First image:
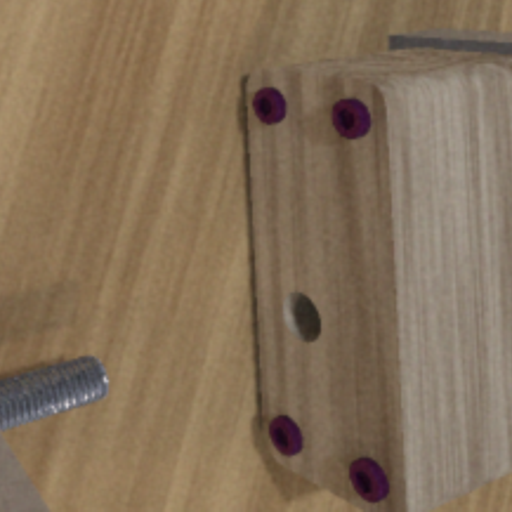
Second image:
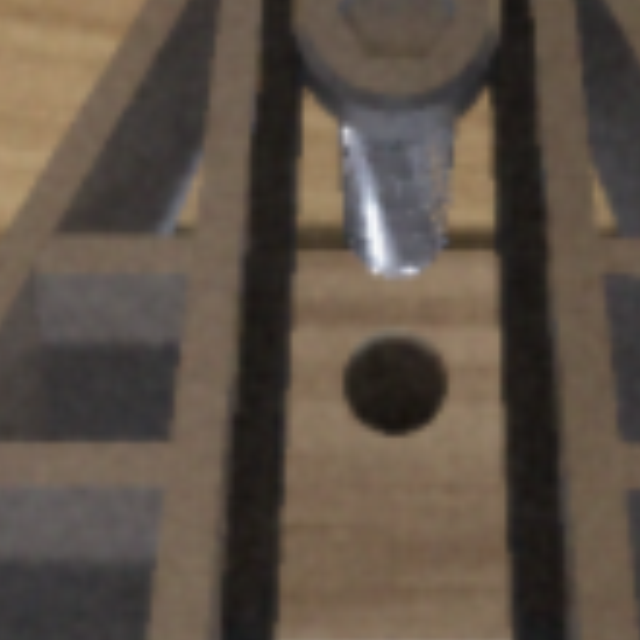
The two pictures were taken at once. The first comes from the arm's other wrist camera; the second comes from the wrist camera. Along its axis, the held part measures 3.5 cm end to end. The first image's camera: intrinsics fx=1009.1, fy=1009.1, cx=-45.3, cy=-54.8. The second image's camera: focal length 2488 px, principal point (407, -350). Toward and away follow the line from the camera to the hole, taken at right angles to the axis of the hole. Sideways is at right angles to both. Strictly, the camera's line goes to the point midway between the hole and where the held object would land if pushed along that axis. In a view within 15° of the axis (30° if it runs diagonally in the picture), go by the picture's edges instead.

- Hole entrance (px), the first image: (301, 317)
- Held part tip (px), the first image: (96, 376)
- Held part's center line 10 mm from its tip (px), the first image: (33, 395)
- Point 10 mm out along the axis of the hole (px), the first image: (252, 332)
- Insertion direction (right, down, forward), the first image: [0.88, -0.04, 0.47]
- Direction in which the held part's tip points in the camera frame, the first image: [0.88, -0.04, 0.47]
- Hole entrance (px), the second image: (395, 381)
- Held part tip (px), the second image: (396, 226)
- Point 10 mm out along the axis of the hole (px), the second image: (395, 349)
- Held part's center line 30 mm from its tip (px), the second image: (397, 46)
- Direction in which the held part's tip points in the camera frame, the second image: [-0.01, 0.48, 0.88]
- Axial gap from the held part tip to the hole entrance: 38 mm
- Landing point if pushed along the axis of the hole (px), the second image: (395, 372)
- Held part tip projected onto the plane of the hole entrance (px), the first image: (298, 315)

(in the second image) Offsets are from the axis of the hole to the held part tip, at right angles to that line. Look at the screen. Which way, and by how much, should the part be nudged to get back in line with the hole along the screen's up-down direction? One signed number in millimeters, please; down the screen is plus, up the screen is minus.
+1 mm

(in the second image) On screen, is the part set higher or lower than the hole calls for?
higher

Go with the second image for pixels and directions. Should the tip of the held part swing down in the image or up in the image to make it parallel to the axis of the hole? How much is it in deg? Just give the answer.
0°

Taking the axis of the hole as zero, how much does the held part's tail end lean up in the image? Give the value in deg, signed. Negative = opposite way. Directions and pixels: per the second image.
0
